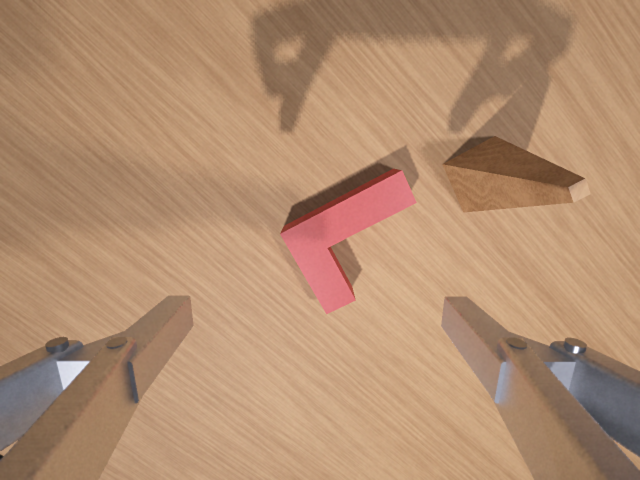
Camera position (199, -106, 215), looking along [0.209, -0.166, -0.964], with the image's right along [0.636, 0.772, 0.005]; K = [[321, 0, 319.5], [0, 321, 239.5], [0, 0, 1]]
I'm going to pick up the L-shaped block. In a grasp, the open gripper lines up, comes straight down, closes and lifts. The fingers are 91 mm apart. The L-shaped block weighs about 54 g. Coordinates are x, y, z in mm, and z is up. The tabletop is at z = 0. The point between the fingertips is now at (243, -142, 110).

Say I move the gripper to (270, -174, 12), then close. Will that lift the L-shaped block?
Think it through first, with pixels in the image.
Open fingertips: (242, 297) and (374, 298)
Their height above the table: 12 mm
Way in: clear.
The fingers overlap it by 10 mm from their tips.
Width at the pads: 22 mm
Once gripped, the pads press on it about 5° from head-on.
Weight: about 54 g
Center of mass: (339, 235), 44 mm horizontally from the middle of where it's gripped
The pads can hold that.
Answer: Yes
